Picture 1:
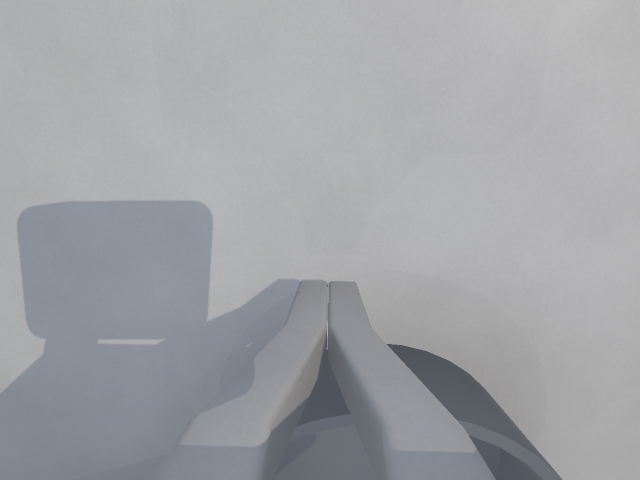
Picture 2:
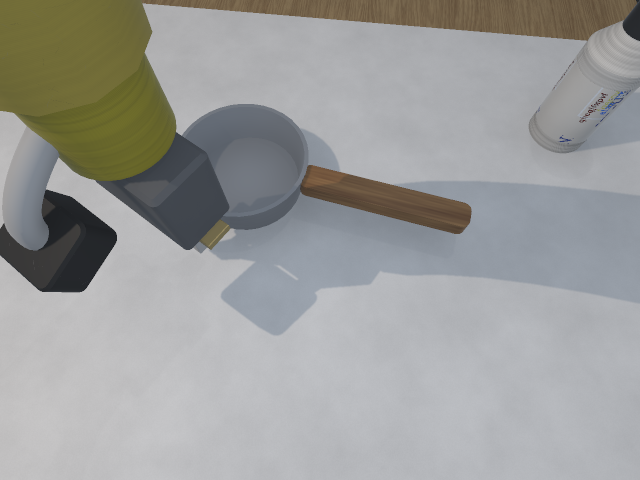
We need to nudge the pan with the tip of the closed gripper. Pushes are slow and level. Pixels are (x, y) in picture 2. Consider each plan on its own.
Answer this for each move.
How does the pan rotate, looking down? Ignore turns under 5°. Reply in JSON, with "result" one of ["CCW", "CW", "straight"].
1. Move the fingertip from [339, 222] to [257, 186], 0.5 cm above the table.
{"result": "CW"}
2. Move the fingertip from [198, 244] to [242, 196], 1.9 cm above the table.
{"result": "straight"}
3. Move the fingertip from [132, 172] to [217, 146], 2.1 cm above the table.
{"result": "CW"}
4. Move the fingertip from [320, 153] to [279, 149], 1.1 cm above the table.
{"result": "CCW"}
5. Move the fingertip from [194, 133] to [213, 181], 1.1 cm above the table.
{"result": "CCW"}
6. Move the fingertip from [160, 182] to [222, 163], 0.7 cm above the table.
{"result": "CW"}
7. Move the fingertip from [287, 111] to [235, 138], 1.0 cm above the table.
{"result": "CCW"}
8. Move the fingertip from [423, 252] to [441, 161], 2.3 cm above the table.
{"result": "CCW"}
